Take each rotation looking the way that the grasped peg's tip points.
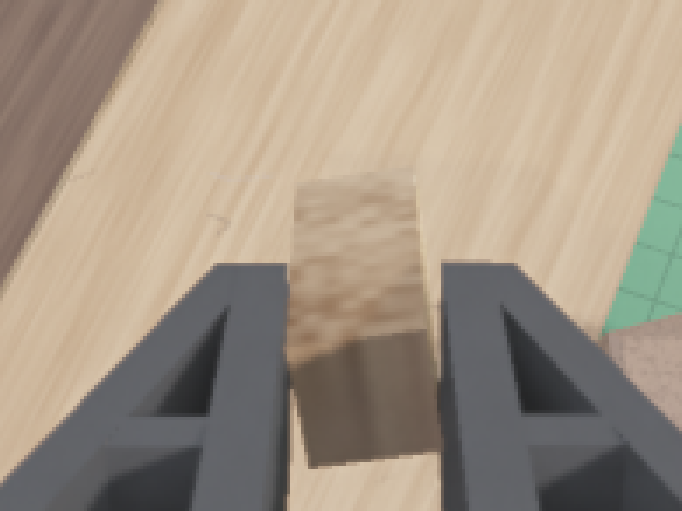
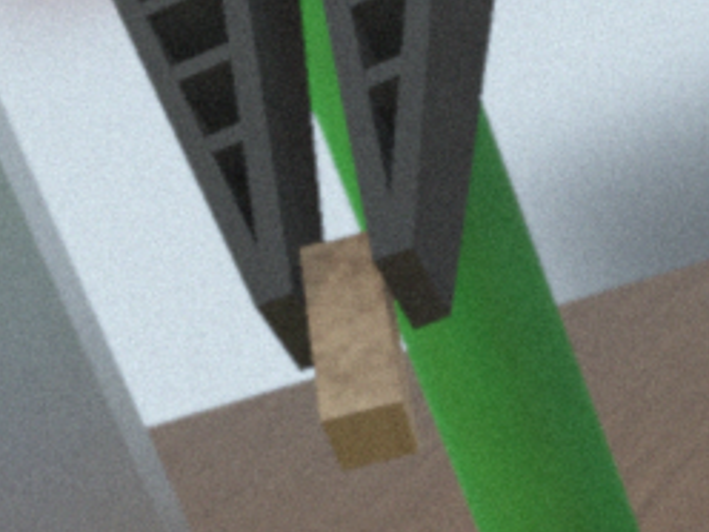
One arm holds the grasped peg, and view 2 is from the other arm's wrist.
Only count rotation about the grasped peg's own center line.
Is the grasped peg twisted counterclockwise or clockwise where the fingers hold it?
Counterclockwise
